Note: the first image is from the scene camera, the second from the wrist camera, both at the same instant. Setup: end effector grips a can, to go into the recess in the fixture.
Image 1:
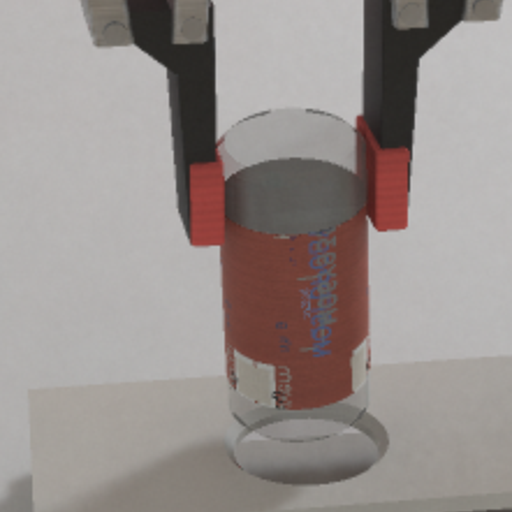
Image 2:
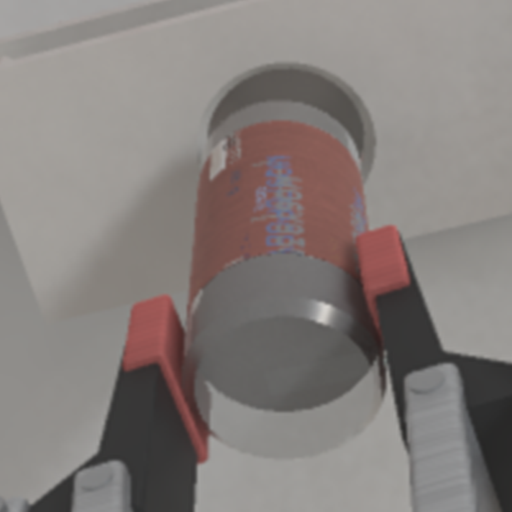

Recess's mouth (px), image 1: (306, 440)
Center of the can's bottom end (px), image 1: (299, 404)
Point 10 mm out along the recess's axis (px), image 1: (306, 400)
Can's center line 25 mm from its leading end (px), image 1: (296, 308)
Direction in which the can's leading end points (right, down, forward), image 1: [0.02, 0.88, 0.48]
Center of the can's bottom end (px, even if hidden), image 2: (279, 166)
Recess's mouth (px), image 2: (286, 146)
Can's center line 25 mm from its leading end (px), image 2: (281, 237)
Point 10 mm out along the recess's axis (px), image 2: (287, 167)
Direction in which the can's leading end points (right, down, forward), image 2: [0.03, -0.43, 0.90]
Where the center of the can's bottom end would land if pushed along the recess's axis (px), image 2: (278, 147)
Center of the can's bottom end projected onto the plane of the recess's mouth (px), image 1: (299, 440)
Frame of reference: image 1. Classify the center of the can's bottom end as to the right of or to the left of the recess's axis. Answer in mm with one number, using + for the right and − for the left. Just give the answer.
-1.5
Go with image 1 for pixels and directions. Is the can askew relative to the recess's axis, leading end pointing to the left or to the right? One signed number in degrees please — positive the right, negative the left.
1
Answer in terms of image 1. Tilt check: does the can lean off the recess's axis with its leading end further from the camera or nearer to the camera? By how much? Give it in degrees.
5° further
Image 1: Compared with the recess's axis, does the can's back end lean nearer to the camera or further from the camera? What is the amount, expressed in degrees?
5° nearer
